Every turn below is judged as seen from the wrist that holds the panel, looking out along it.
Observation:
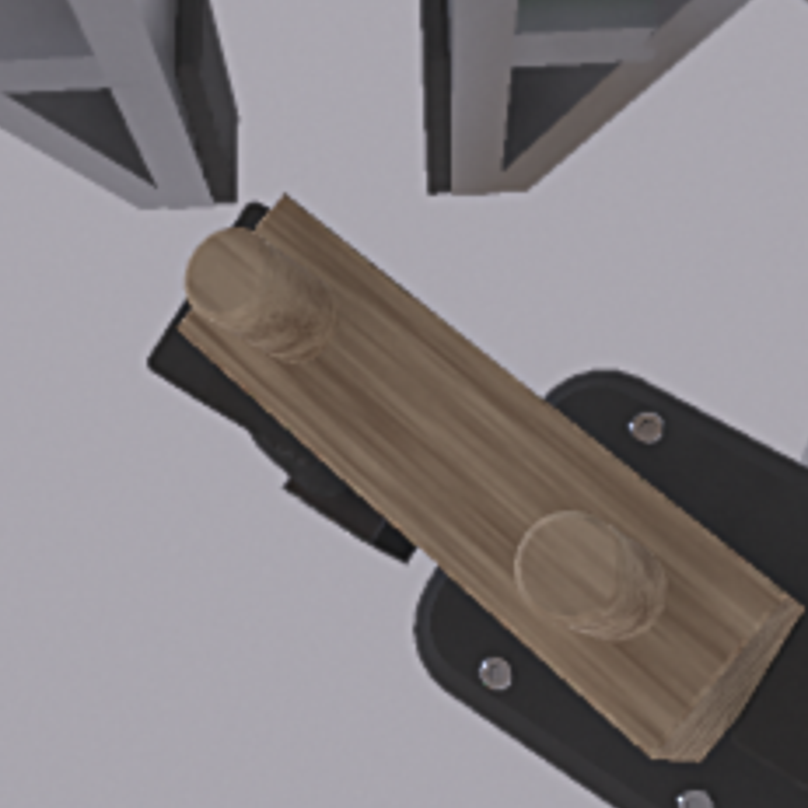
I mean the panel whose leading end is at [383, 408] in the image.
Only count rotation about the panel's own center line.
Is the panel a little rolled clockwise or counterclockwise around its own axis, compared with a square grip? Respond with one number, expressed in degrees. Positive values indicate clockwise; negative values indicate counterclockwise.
-8.8
